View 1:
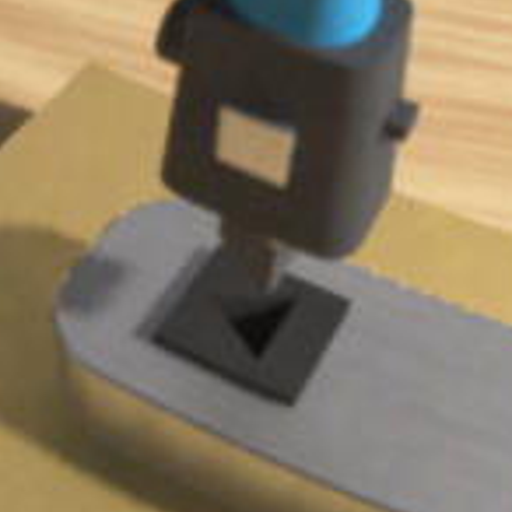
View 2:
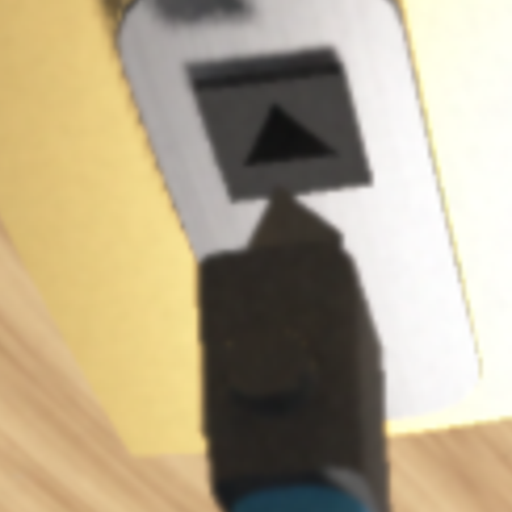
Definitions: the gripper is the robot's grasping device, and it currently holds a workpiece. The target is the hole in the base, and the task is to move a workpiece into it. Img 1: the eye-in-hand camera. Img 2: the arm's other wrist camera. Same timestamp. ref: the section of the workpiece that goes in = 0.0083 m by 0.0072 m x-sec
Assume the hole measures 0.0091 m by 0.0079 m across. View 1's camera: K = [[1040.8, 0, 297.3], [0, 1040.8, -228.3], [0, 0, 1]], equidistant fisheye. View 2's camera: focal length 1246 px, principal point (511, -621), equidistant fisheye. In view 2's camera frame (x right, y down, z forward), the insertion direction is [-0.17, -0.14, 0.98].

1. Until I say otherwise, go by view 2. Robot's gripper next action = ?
It's lined up and straight, so guide it straight in.
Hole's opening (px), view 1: (255, 317)
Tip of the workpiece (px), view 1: (264, 258)
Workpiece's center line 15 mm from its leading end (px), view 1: (281, 150)
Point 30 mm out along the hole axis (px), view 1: (288, 107)
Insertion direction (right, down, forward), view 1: [-0.11, 0.89, 0.44]
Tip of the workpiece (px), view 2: (288, 217)
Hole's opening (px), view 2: (285, 141)
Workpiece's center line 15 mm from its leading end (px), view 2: (294, 351)
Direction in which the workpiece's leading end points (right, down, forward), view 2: [-0.17, -0.14, 0.98]
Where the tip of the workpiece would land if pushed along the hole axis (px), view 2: (285, 141)
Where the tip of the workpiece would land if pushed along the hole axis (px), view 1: (254, 317)
